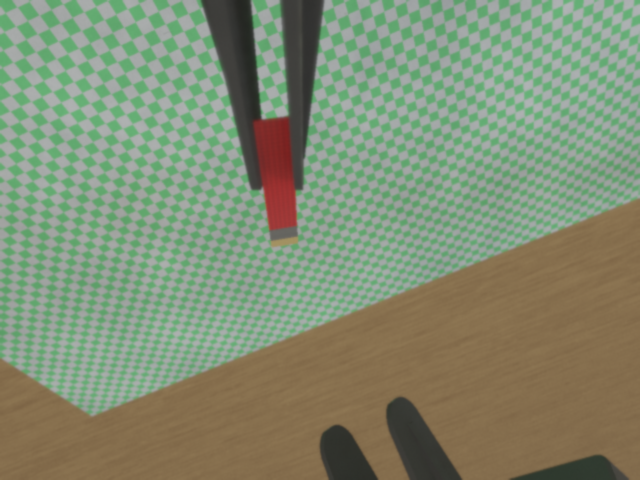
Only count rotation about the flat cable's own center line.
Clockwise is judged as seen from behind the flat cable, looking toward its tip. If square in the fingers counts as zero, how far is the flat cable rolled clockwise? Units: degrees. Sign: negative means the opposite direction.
-12
